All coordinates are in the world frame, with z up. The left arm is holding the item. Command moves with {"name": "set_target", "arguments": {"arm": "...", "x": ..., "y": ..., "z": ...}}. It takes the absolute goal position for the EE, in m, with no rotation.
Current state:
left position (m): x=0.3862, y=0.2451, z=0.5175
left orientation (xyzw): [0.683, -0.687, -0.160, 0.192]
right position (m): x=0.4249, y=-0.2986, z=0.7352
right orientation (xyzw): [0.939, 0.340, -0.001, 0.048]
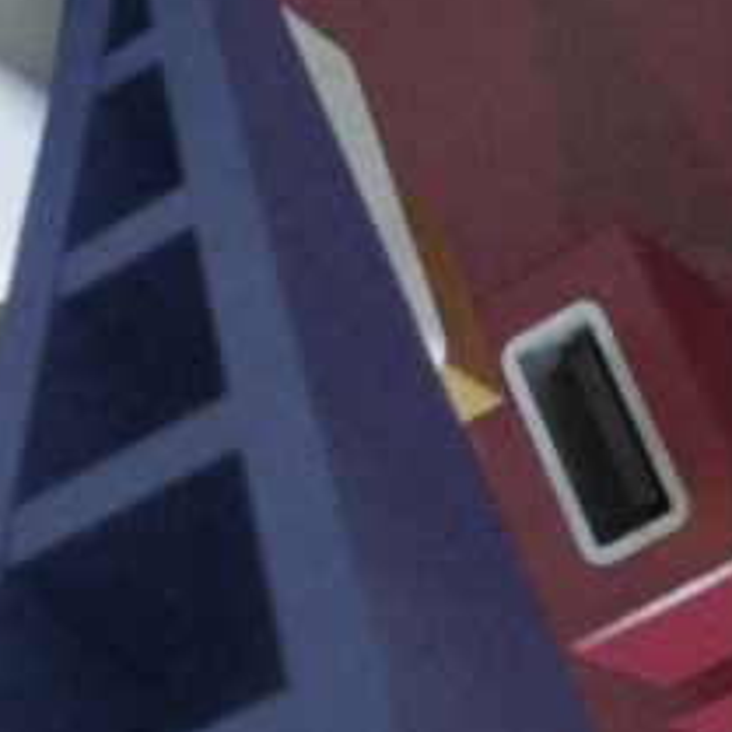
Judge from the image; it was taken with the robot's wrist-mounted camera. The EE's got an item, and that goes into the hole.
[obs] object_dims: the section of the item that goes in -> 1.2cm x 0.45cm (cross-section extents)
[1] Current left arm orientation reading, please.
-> [0.683, -0.687, -0.160, 0.192]
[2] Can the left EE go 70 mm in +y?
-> {"name": "set_target", "arguments": {"arm": "left", "x": 0.3862, "y": 0.3151, "z": 0.5175}}
